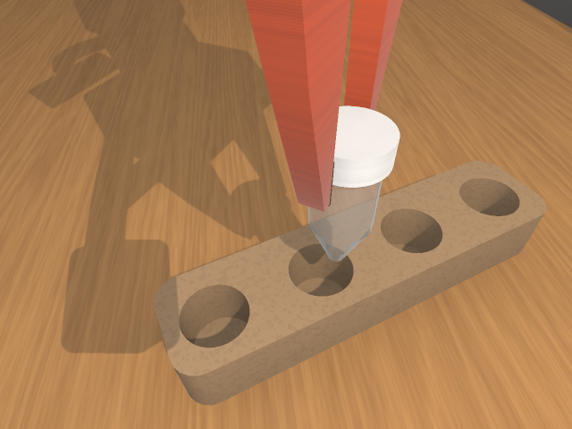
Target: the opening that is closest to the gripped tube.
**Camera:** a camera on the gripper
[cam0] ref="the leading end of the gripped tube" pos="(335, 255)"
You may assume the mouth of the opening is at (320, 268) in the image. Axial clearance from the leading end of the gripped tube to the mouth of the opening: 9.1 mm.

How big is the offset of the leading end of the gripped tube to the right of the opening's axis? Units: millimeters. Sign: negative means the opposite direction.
5.5

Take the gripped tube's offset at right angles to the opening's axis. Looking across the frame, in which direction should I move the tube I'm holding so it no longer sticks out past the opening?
To the left.
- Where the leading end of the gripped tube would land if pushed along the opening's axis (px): (334, 270)
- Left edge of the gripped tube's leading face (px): (328, 255)

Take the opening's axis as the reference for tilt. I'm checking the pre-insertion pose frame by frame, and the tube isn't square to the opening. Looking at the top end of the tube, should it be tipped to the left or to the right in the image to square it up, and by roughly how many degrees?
To the left, about 2°

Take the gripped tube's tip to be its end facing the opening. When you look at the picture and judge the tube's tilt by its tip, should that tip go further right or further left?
The tip should go further right.
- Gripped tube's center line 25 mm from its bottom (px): (341, 208)
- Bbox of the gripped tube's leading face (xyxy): [328, 250, 343, 261]
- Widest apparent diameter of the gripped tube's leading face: 15 px
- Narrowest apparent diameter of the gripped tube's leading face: 11 px
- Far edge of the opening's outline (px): (322, 243)

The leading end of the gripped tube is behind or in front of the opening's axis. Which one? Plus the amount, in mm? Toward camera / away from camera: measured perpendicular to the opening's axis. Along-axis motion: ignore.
0.2 mm in front

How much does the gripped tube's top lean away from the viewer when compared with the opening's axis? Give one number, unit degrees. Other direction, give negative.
0
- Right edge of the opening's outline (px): (353, 271)
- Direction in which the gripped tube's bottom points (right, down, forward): [0.01, 0.70, 0.71]
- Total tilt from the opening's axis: 2°
